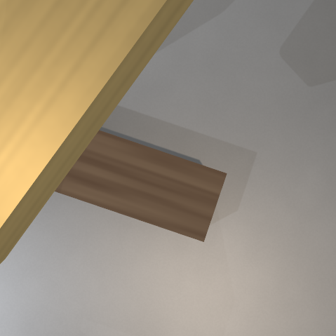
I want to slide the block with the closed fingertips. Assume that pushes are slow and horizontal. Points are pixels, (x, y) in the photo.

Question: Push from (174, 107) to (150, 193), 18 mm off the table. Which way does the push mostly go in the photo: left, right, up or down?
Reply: down

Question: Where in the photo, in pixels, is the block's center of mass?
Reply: (123, 178)

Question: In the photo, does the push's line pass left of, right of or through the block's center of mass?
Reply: Right of it

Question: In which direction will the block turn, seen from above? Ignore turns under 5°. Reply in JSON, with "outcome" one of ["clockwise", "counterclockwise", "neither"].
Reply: {"outcome": "clockwise"}
